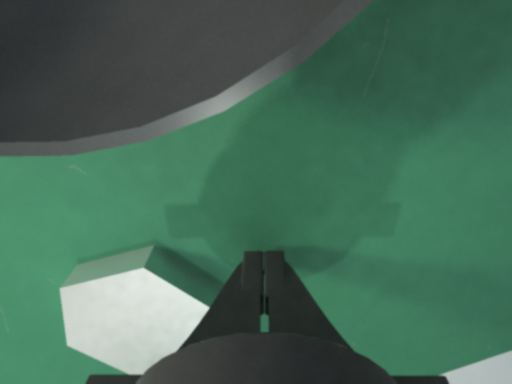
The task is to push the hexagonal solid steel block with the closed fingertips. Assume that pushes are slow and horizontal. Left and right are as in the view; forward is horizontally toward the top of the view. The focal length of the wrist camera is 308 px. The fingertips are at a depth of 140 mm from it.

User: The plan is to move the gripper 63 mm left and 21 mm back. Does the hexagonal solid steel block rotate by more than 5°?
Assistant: Yes.

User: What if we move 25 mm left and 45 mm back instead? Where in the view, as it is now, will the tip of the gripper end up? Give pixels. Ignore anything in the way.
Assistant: [215, 324]

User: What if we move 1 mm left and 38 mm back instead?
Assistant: [261, 316]
